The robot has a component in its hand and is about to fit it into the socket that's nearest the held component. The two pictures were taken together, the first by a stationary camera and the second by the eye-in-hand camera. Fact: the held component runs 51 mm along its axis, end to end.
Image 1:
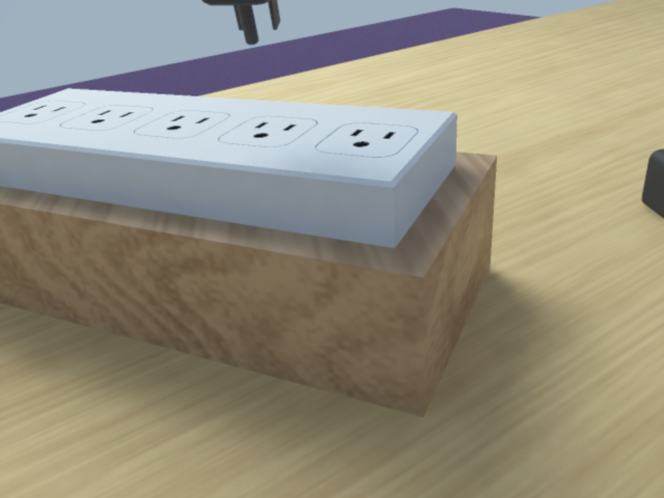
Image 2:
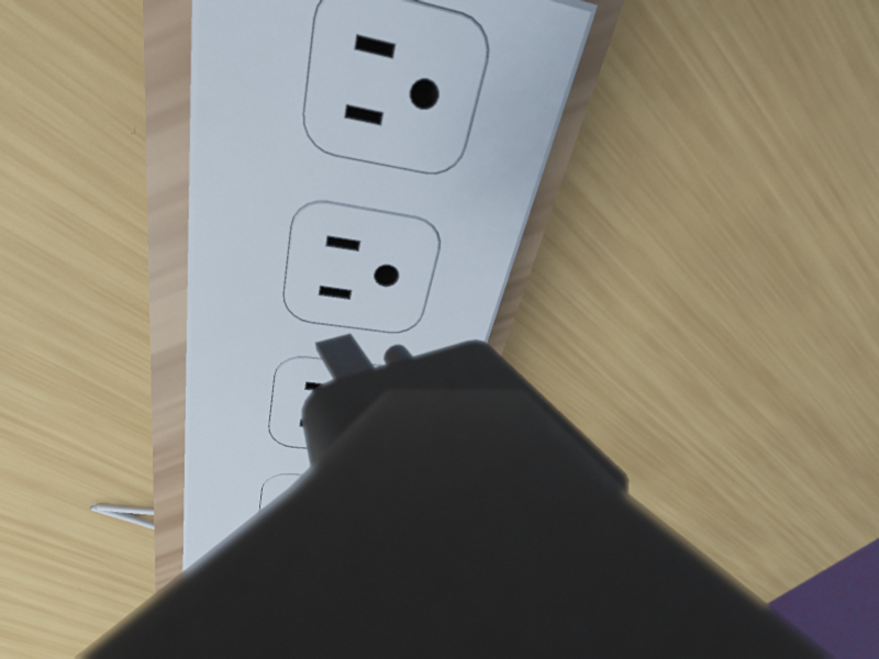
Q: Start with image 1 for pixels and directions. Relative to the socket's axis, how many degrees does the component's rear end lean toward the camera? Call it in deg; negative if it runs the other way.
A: 19
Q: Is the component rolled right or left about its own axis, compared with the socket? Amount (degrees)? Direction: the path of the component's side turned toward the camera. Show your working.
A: Across its tip, its midline runs from (237, 33) to (275, 33)
Matched to the socket, that would run from (239, 31) to (274, 36)
So it's rolled about 14° right
Answer: 14° right
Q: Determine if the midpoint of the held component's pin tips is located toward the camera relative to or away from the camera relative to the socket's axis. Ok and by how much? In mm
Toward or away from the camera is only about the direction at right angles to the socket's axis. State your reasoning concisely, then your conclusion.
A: Image 1: tip at (256, 33), socket at (268, 130)
Image 2: tip at (364, 362), socket at (361, 271)
Let g be the gap along the axis, d the offset away from image 1's camera, and s the offset to the right in image 1
s ≈ 0.1 mm
In image 1 it looks 34.1 mm out along the axis: 0.95 g + 0.3 d = 34.1
In image 2 it looks -0.1 mm across the axis (right is positive): -0.93 d - 0.36 s = -0.1
Solving: g = 35.9 mm, d = 0.1 mm
Answer: 0.1 mm away
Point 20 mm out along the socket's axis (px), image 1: (262, 78)
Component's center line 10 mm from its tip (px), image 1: (251, 6)
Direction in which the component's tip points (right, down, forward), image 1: [0.10, 0.67, 0.74]
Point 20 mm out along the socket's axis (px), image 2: (363, 317)
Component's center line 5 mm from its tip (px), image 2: (374, 377)
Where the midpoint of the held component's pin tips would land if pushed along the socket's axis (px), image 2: (361, 271)
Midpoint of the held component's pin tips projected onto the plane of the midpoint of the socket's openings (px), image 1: (268, 130)
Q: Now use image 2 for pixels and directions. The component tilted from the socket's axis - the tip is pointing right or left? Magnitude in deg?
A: 19° left
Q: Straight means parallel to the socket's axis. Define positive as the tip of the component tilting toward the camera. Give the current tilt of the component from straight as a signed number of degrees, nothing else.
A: -3
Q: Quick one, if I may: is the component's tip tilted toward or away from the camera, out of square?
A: Away
